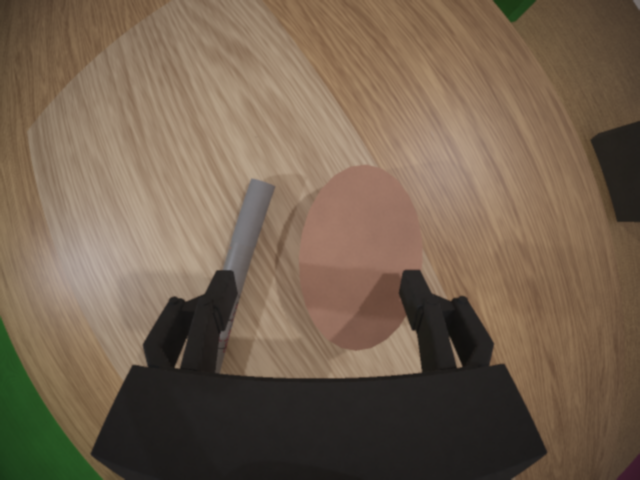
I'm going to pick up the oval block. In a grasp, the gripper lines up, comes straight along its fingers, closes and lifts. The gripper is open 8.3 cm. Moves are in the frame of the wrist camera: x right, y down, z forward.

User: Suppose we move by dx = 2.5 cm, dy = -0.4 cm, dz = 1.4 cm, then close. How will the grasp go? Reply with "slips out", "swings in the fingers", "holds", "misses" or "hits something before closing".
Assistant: holds

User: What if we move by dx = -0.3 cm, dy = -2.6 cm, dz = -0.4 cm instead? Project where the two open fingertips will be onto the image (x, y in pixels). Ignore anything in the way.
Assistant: (227, 230) and (396, 230)
